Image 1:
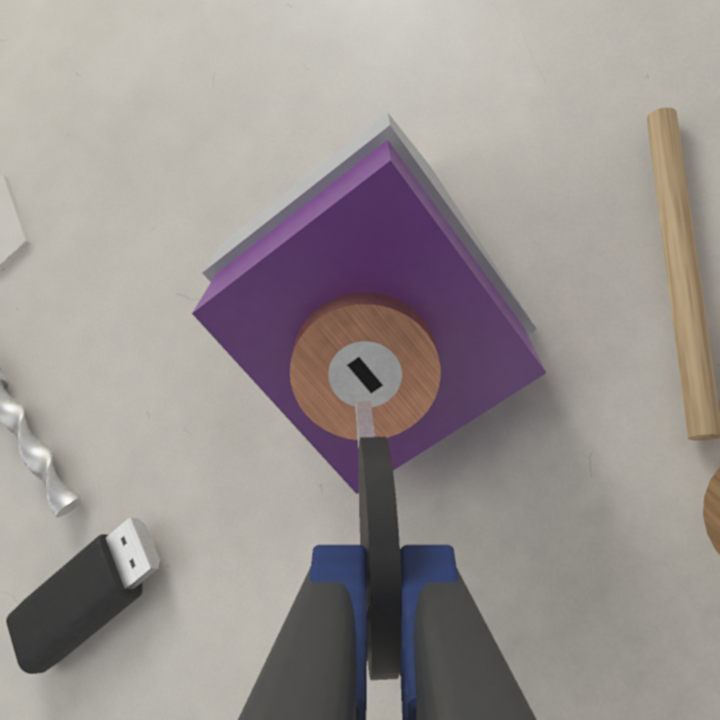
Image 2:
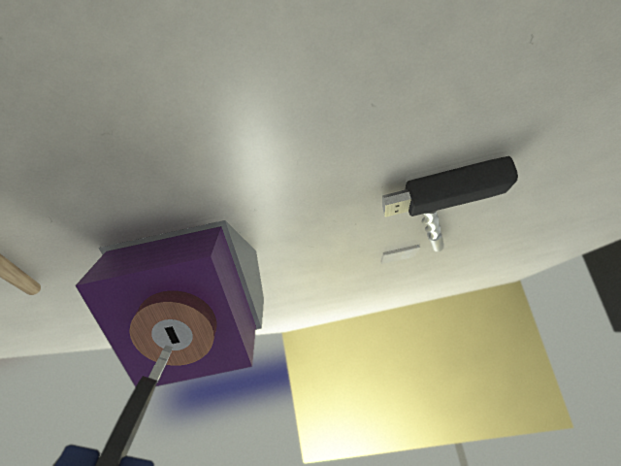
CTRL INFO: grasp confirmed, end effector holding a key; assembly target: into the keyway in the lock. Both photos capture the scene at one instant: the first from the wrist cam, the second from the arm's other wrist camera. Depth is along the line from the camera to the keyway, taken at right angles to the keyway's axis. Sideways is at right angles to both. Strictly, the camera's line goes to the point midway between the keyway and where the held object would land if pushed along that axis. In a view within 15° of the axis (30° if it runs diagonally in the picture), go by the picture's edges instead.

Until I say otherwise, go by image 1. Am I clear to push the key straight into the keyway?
Not yet. Tilt the key's back end 4° left and 5° closer to the camera, pivoting on its tip. Turn it 37° counterclockwise, as seen from its back end. Shift the key 2 mm closer to the camera. Then push it straight in.
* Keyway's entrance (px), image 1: (365, 375)
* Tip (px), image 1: (362, 407)
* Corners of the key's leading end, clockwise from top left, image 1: (355, 403), (369, 402), (369, 412), (355, 413)
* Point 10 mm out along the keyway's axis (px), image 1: (364, 402)
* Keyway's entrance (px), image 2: (172, 335)
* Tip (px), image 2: (168, 348)
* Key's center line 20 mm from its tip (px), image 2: (142, 401)
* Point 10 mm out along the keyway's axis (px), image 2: (162, 359)
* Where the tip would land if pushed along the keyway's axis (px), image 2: (175, 330)
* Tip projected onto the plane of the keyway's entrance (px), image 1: (363, 386)
